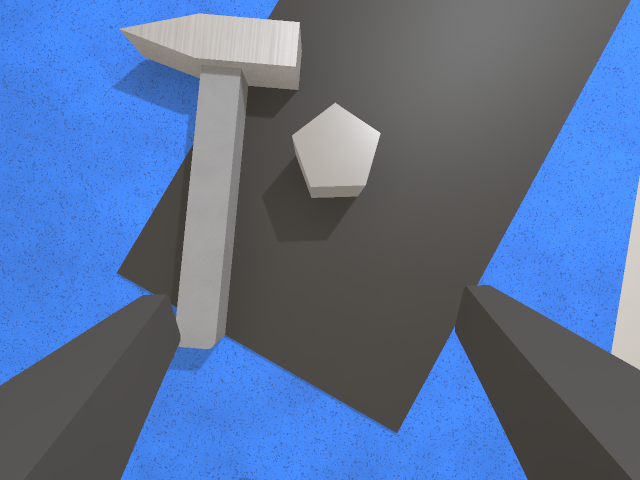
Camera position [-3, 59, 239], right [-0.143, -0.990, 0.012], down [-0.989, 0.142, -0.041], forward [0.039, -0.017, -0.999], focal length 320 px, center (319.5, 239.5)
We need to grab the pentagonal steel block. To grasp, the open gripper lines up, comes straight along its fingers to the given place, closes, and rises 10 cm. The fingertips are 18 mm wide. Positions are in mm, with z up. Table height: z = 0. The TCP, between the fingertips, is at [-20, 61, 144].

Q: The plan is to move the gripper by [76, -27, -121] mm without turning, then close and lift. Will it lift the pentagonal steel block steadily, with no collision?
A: Yes
